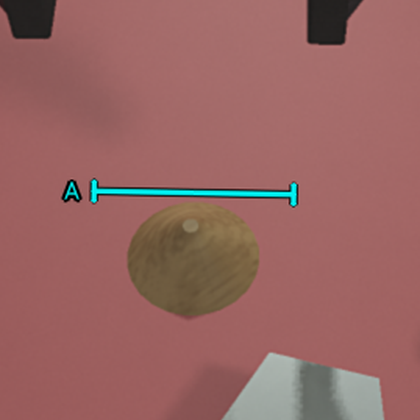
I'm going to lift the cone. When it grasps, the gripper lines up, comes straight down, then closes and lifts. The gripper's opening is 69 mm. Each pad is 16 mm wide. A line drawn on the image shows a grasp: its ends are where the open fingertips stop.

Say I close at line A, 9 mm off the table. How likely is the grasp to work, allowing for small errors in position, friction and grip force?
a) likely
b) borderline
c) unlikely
c
